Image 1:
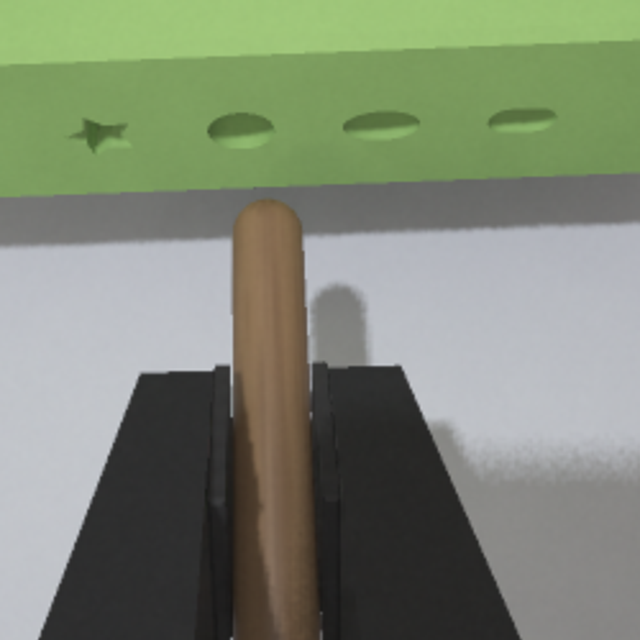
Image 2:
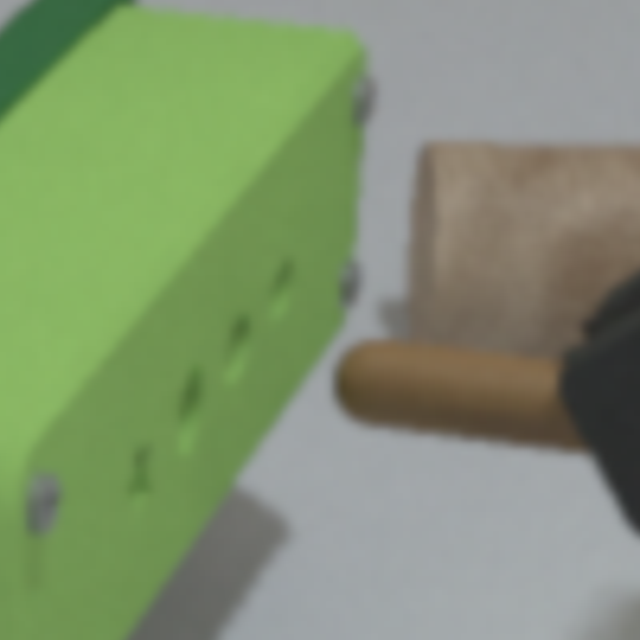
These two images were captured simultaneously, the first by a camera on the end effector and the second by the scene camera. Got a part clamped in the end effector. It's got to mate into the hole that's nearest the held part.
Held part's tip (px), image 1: [266, 203]
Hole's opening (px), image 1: [241, 131]
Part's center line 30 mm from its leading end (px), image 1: [275, 547]
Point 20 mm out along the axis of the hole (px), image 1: [242, 317]
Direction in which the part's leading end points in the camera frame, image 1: [-0.03, -0.81, 0.58]
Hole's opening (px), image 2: [190, 411]
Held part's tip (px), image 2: [333, 377]
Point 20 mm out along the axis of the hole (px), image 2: [454, 446]
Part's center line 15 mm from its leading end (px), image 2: [533, 403]
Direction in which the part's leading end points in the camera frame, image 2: [-0.95, -0.17, 0.25]
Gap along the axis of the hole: 10.1 mm
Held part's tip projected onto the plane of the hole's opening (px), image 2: [201, 360]
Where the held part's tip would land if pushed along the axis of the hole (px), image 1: [264, 113]
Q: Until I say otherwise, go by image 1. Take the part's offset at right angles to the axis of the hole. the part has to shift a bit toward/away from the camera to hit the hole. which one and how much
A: away, 3.2 mm
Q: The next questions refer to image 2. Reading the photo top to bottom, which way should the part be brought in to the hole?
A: Toward the bottom
